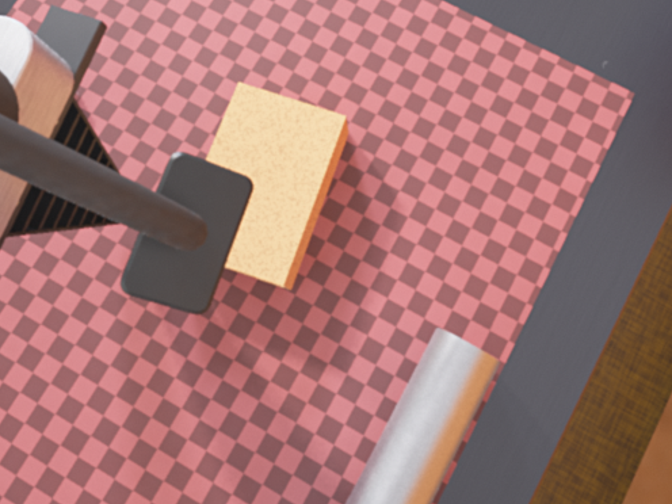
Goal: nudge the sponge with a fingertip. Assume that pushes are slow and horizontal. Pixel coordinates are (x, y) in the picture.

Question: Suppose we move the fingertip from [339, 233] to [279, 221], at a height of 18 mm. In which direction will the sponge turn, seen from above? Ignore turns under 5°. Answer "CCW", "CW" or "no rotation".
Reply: CW
